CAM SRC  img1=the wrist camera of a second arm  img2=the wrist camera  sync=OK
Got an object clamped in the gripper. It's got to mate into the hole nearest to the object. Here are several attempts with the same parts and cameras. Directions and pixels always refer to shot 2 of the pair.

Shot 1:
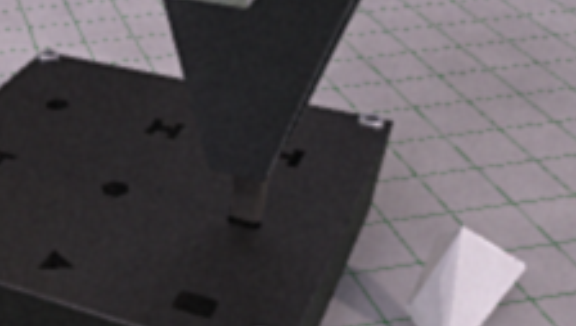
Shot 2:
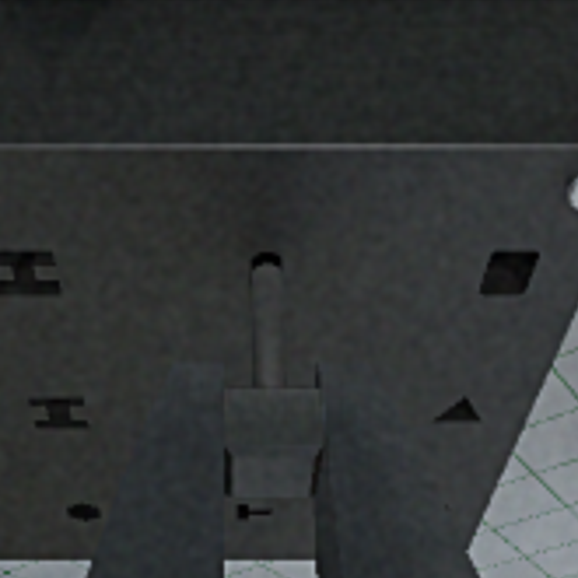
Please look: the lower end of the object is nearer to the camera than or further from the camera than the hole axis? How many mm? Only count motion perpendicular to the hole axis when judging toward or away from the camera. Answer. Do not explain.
0.0 mm
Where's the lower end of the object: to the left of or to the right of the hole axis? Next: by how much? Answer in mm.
0.0 mm
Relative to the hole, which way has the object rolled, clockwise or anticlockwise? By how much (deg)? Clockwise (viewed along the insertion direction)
0 degrees
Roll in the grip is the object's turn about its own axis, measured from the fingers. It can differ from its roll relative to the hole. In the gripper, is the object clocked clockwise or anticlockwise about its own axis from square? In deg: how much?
0 degrees
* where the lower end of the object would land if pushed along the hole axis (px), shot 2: (266, 273)
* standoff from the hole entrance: 2.2 mm

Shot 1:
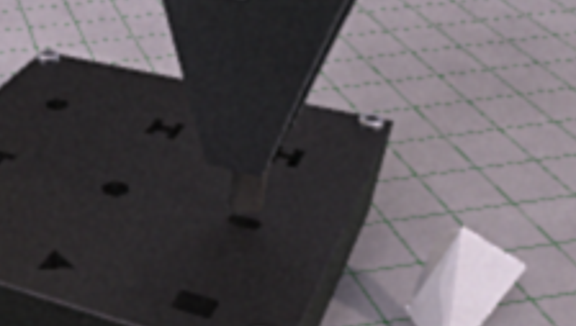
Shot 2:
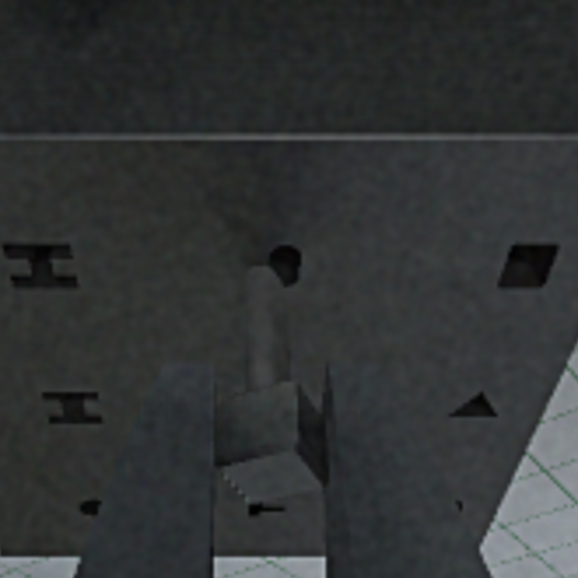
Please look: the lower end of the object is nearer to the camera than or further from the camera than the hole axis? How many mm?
further, 0.8 mm
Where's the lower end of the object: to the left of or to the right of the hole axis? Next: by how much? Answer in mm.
left, 2.5 mm
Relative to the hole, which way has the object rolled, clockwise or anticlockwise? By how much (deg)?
anticlockwise, 25 degrees
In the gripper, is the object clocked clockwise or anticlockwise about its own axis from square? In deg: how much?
anticlockwise, 25 degrees
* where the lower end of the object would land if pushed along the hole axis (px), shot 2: (266, 271)
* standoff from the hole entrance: 2.5 mm

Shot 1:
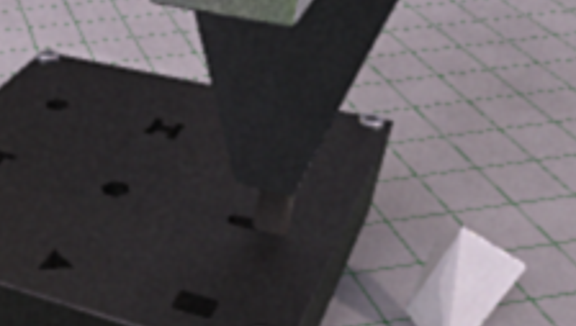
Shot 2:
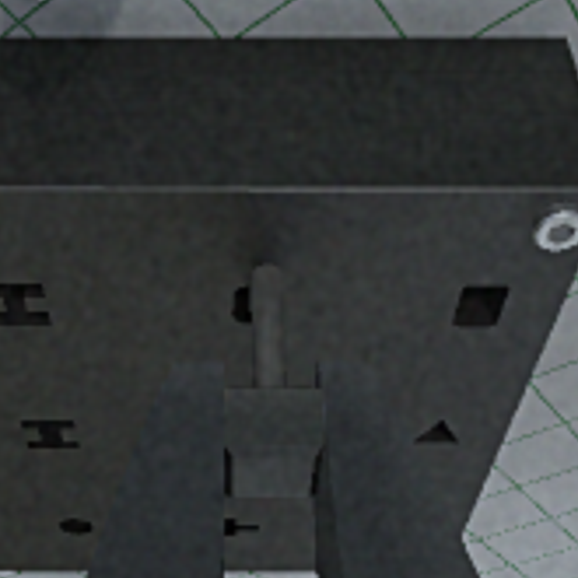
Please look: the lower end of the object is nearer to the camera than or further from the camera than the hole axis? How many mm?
nearer, 6.7 mm
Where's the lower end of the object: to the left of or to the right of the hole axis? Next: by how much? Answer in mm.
right, 2.7 mm
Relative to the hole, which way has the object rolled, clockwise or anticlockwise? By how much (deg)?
0 degrees
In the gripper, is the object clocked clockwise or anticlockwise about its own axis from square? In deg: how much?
0 degrees
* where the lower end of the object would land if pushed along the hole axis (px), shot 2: (266, 273)
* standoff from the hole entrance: 2.2 mm
